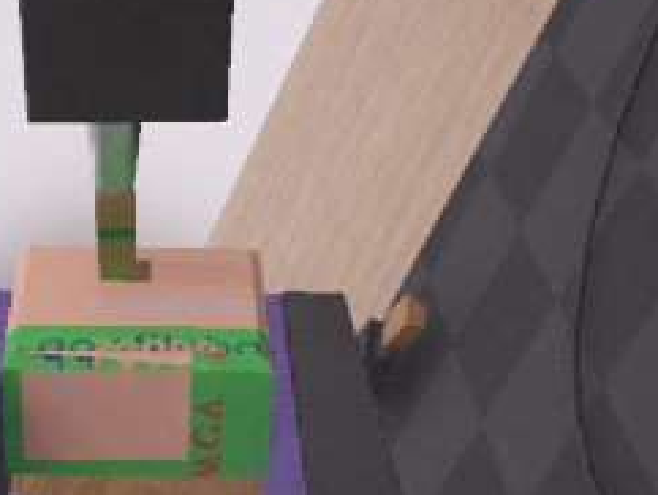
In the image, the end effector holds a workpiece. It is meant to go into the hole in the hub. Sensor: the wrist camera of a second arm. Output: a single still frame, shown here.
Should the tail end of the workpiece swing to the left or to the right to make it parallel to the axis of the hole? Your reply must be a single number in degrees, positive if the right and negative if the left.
1
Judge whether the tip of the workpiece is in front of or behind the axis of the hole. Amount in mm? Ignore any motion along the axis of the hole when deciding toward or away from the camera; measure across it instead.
In front, 0.4 mm
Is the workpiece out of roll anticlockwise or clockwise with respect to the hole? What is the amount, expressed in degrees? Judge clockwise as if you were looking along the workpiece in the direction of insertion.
Unclear from this view: probably between 22° clockwise and 11° anticlockwise. A closer look or another angle would help.
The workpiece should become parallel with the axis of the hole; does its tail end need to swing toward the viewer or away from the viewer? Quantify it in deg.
Away, 8°
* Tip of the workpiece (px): (116, 268)
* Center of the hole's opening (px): (130, 269)
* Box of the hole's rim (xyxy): [109, 258, 150, 281]
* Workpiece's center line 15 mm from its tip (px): (114, 163)
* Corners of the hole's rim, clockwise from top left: (110, 258), (150, 259), (150, 281), (109, 280)
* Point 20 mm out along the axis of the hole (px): (132, 114)
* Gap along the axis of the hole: 0.4 mm
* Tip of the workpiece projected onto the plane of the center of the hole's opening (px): (116, 271)
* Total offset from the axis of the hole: 1.7 mm
